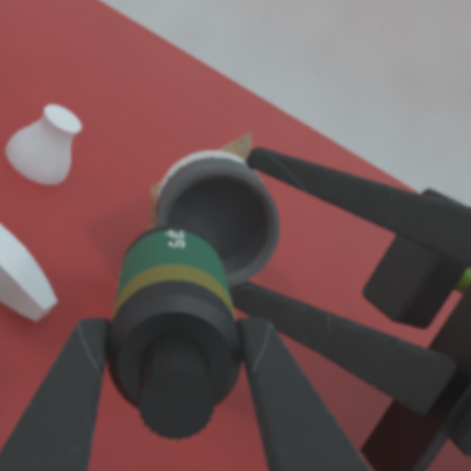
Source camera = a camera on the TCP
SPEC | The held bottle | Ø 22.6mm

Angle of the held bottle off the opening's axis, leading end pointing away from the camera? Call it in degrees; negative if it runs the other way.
0
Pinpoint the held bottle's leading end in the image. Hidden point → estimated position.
(171, 270)
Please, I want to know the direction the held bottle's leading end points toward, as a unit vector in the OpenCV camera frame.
[0.01, -0.22, 0.97]
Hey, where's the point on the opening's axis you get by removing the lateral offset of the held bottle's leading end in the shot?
(224, 256)
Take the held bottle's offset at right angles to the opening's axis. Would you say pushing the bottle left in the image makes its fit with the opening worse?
Yes
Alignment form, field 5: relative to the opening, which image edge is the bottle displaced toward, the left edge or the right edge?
Left edge
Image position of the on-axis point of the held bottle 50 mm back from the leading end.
(175, 390)
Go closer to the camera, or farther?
Closer.
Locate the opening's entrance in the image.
(217, 229)
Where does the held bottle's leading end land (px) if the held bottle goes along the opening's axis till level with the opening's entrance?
(170, 241)
